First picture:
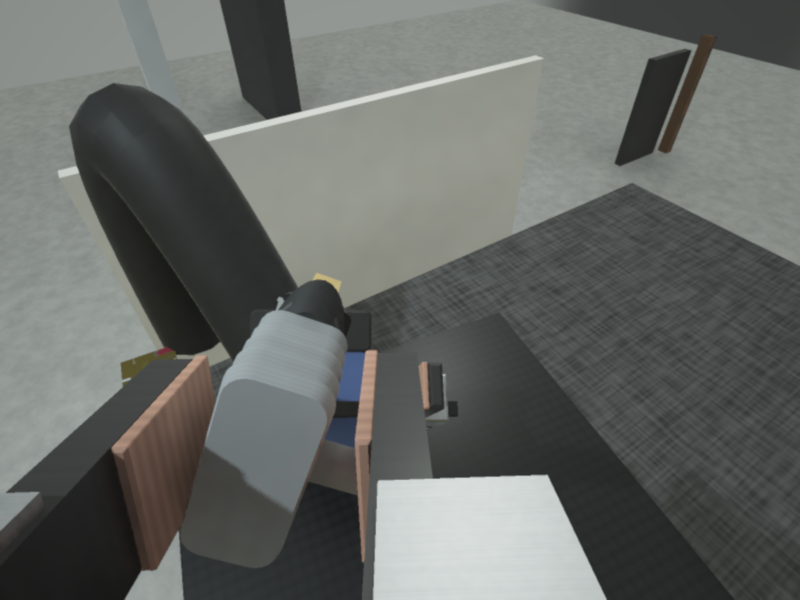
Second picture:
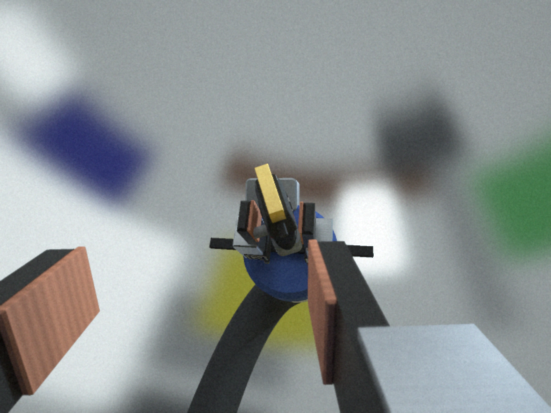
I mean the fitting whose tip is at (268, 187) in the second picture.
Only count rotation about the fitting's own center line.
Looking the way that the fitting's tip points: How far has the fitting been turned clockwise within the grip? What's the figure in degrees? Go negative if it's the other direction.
22

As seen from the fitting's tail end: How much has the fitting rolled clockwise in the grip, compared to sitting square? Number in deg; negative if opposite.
22

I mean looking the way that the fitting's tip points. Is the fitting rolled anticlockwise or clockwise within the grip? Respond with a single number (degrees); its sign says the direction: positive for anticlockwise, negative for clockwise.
-22
